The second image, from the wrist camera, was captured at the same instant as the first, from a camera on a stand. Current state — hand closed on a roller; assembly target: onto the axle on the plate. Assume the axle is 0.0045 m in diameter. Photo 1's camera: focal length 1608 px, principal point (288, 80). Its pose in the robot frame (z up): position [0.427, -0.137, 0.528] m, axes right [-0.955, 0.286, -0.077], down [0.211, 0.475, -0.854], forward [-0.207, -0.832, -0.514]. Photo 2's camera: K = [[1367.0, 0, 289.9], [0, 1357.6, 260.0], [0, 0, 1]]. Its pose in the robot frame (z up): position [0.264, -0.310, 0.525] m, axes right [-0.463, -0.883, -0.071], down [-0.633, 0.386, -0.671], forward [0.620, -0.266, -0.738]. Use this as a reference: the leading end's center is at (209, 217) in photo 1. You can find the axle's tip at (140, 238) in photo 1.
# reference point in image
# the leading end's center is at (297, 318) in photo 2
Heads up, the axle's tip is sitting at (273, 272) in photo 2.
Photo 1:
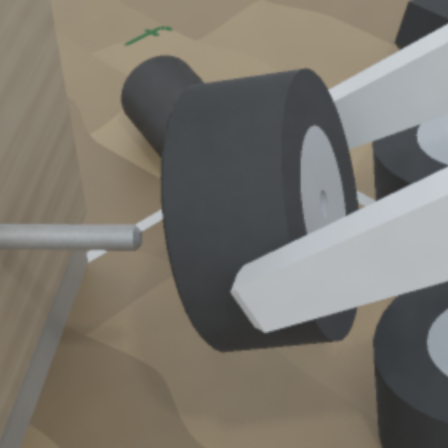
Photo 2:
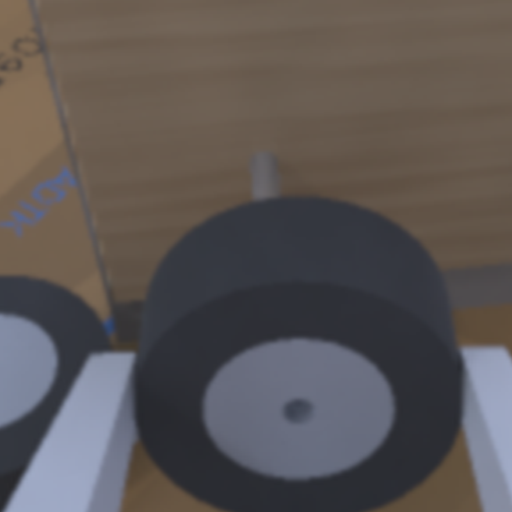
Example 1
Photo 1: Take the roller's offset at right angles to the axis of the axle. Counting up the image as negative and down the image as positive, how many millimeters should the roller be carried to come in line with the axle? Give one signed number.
+3.7 mm
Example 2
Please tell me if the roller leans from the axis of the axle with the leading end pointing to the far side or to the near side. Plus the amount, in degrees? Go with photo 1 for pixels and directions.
9° to the far side
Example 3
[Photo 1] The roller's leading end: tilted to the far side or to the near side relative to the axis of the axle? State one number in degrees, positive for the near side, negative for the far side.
-9
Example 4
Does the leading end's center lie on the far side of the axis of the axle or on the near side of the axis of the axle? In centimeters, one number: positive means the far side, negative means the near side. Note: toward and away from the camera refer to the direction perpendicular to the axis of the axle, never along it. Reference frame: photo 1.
0.11
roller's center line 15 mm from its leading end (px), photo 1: (291, 207)
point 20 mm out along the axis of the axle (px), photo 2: (281, 370)
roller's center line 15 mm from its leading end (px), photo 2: (298, 383)
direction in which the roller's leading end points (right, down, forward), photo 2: [-0.01, -0.60, 0.80]
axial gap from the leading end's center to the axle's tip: 1.19 cm
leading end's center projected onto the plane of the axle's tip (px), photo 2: (291, 261)
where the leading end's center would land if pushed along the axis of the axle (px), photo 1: (142, 216)
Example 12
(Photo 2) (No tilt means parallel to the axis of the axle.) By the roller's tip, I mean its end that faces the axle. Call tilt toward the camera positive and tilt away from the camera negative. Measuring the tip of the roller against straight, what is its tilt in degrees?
-11°
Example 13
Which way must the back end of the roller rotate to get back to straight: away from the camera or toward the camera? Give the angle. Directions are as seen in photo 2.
Away from the camera, 11°
